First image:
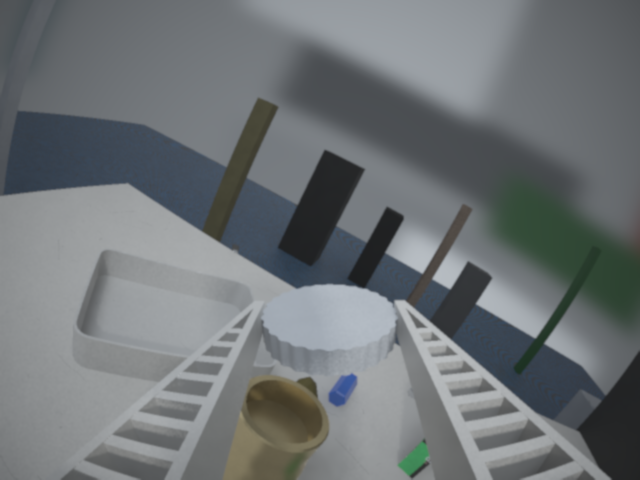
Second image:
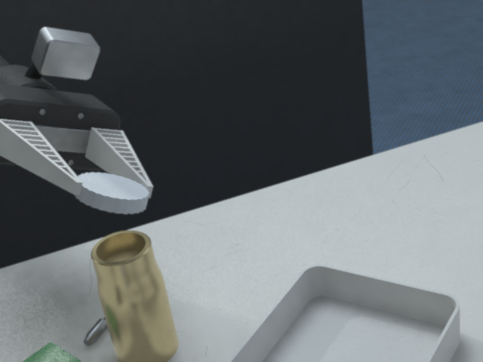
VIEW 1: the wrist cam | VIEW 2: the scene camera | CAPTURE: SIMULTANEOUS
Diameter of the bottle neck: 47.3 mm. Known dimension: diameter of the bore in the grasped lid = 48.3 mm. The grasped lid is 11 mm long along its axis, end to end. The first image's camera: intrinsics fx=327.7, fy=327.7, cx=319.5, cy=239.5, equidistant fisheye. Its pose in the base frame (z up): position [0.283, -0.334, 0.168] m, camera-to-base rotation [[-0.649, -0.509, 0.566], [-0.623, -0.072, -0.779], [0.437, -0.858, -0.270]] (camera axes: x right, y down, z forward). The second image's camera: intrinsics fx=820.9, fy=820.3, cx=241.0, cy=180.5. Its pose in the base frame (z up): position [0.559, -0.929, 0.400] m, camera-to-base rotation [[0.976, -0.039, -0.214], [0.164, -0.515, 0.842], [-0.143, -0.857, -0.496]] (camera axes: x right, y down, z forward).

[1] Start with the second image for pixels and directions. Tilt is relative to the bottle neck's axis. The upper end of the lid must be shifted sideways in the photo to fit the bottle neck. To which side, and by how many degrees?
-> Left, 26°
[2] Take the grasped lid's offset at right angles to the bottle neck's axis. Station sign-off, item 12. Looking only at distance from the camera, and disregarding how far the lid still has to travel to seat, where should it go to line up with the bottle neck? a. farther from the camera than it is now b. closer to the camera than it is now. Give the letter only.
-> a
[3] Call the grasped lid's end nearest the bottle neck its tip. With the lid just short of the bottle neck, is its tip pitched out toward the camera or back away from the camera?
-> Out toward the camera
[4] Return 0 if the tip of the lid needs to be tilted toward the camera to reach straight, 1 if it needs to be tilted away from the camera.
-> 1
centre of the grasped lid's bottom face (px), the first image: [329, 334]
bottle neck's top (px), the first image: [285, 409]
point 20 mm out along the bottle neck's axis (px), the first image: [303, 383]
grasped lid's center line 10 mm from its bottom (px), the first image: [329, 313]
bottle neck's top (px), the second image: [120, 247]
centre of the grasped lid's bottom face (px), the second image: [110, 199]
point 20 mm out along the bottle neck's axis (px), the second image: [115, 225]
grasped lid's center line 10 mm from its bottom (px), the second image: [113, 186]
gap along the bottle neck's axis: 45.5 mm
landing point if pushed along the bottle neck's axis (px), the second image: [123, 249]
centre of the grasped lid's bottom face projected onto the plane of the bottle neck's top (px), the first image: [286, 403]
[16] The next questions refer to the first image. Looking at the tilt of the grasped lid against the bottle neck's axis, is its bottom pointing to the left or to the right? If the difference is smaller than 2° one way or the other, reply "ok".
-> right
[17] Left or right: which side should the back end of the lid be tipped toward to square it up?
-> Right
